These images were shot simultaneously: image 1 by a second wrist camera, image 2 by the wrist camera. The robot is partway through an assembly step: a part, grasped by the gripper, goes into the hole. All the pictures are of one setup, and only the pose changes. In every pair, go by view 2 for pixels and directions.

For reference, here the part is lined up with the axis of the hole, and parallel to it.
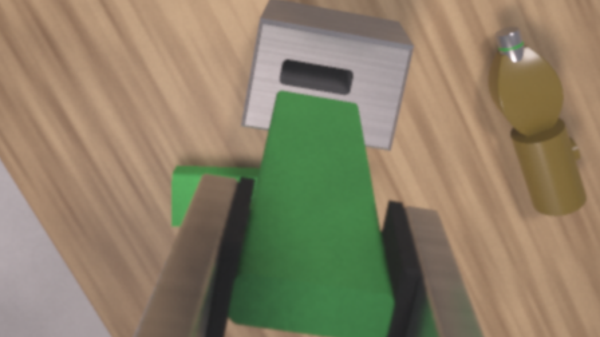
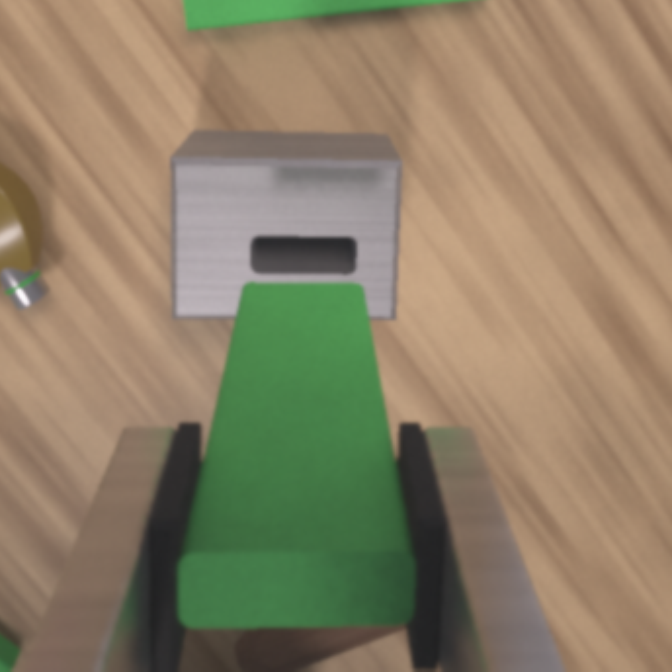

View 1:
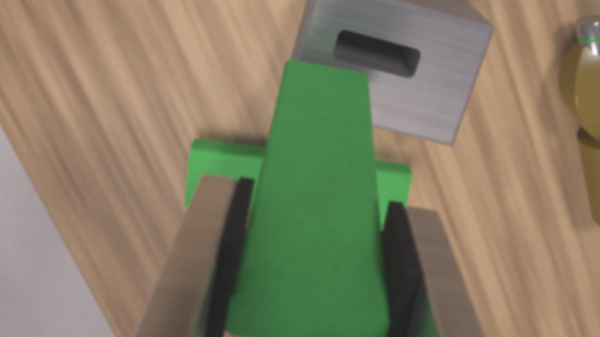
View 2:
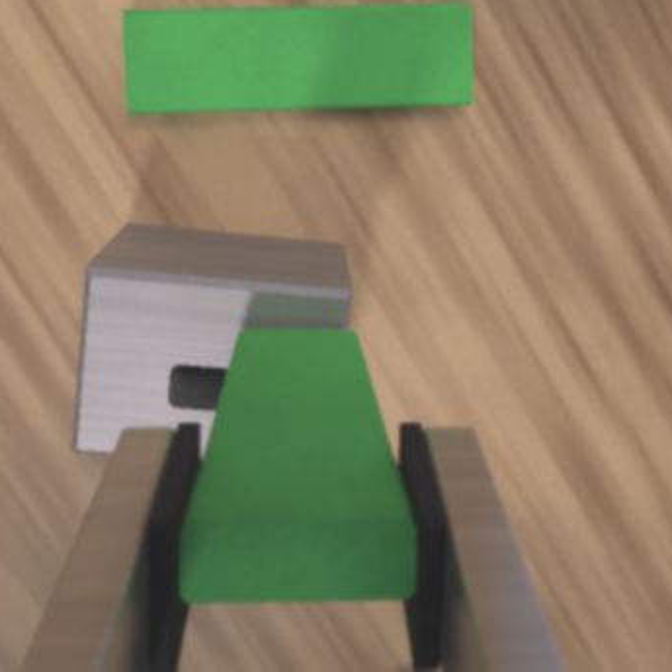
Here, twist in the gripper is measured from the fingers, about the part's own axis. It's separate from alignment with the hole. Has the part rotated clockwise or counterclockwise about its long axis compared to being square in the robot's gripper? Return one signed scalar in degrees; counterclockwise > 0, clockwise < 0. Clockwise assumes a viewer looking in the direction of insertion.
0
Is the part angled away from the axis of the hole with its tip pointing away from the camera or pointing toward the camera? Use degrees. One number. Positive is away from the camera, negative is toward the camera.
6
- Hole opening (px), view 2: (230, 390)
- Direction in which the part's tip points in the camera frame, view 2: [-0.06, 0.00, 1.00]

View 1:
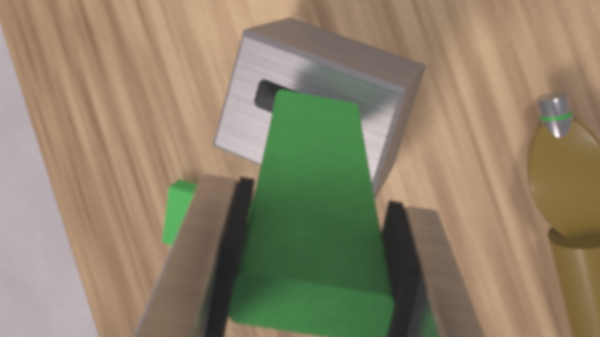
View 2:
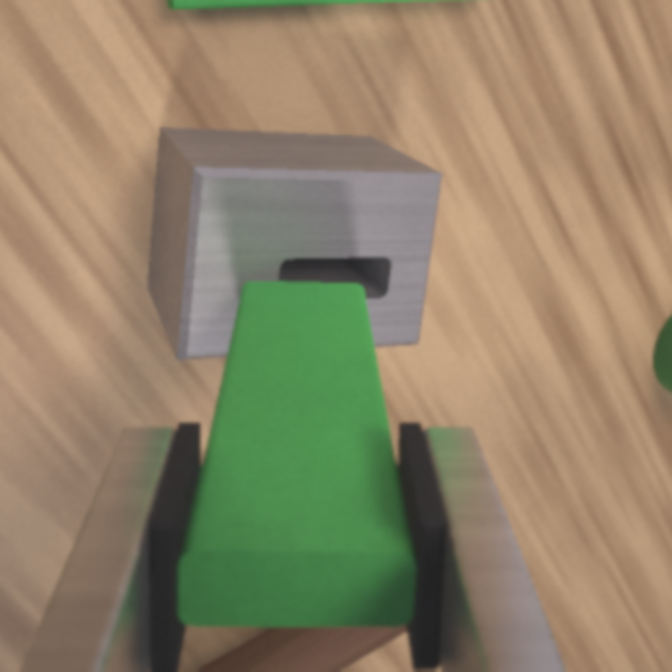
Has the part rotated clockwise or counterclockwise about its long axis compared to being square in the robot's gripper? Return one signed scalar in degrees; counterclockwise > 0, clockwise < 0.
-1
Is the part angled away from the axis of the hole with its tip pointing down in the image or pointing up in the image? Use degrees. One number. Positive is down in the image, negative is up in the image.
3
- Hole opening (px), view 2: (335, 279)
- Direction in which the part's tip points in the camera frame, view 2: [-0.05, -0.16, 0.99]

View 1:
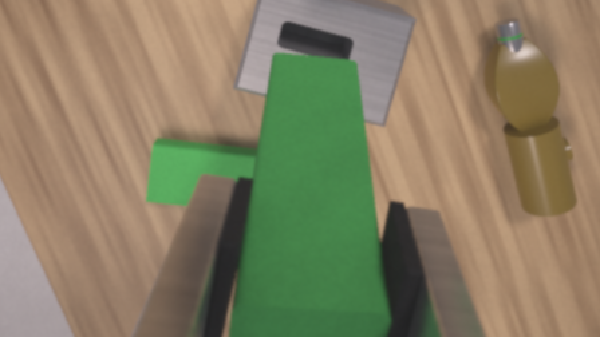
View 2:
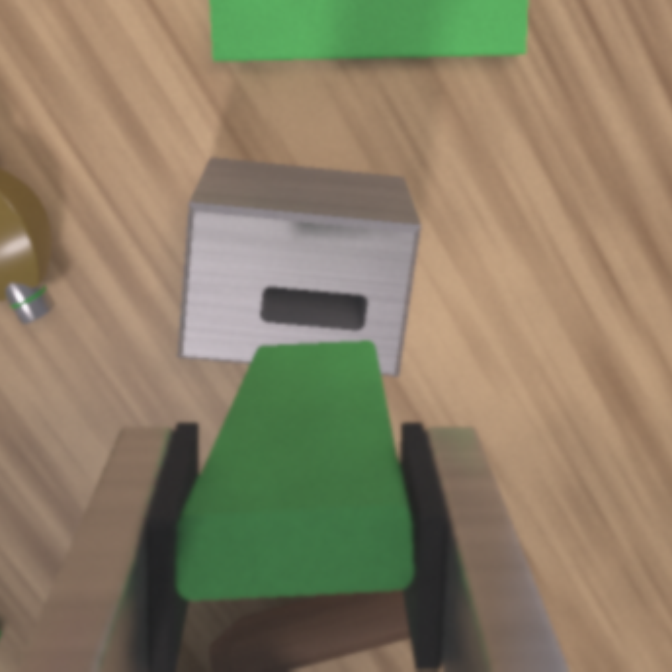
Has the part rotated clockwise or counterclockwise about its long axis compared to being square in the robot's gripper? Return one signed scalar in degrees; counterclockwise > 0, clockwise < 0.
4
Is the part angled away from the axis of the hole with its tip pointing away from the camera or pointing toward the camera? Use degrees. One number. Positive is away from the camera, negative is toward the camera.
16
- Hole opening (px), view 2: (314, 308)
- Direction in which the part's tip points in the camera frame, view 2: [-0.01, 0.04, 1.00]
